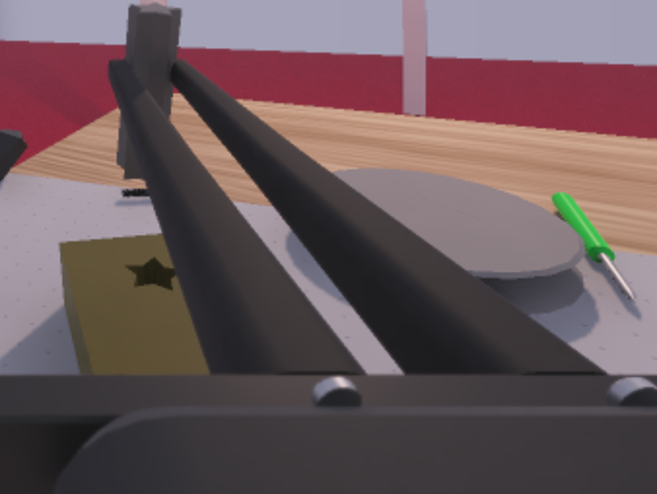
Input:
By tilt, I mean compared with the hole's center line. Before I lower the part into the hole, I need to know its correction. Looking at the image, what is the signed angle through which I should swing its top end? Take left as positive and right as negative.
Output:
8°
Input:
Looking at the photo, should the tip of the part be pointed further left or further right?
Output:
It should be pointed further right.
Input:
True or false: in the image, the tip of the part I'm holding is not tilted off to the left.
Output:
False
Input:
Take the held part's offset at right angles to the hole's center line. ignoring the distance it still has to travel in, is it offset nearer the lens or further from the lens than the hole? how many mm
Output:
further from the lens, 4.0 mm
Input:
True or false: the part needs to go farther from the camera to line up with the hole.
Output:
False
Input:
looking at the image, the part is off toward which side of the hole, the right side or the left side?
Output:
the left side
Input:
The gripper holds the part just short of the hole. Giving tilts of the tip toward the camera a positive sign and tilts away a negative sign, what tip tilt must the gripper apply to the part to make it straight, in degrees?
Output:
+8°
